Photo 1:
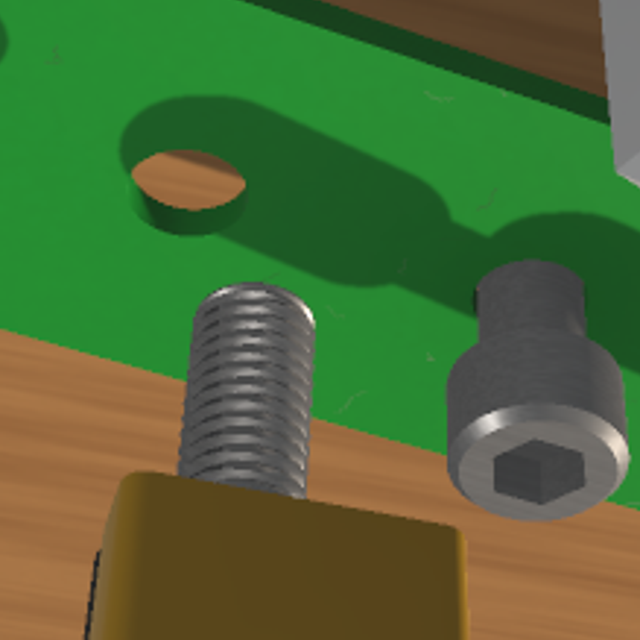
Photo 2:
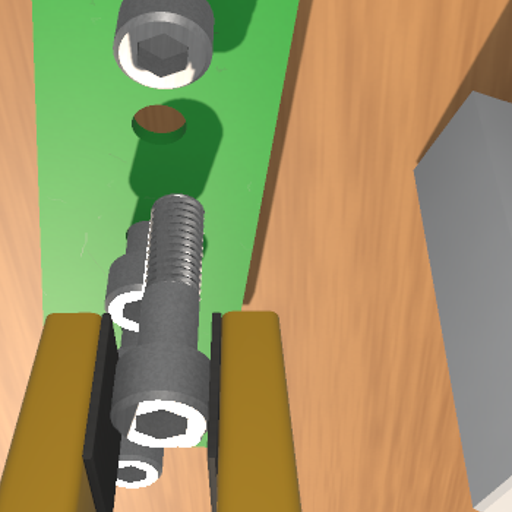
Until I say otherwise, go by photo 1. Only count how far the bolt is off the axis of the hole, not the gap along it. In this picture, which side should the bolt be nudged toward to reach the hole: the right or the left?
It should be nudged toward the left.

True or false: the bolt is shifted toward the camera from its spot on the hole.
True

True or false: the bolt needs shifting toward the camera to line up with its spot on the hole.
False

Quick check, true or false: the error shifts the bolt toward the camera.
True
